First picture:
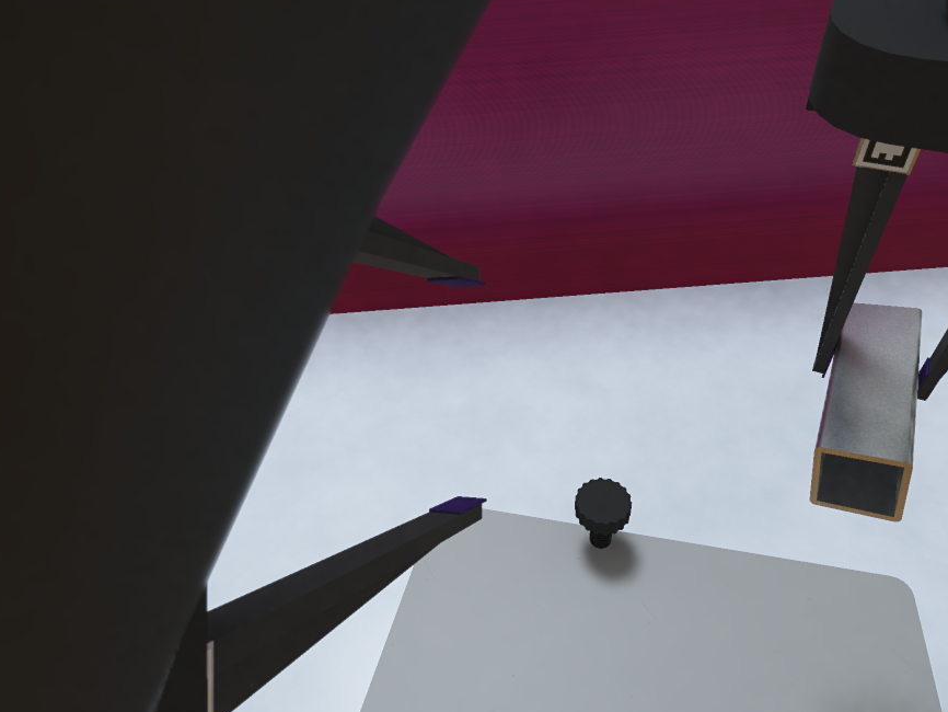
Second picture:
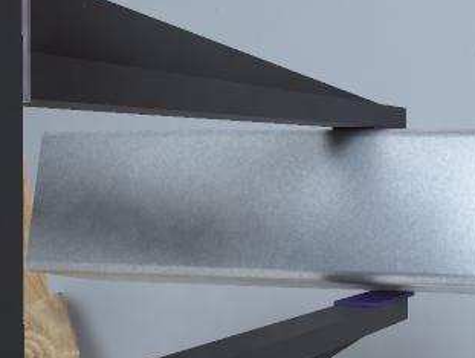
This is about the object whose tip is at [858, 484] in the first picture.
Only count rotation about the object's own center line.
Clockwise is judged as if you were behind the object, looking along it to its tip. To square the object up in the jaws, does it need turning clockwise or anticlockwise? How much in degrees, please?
anticlockwise, 11°
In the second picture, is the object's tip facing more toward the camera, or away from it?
away
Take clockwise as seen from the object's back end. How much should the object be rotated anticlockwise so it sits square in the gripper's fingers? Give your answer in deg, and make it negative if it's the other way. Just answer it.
11
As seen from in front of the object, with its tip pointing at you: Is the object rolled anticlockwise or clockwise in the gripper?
anticlockwise
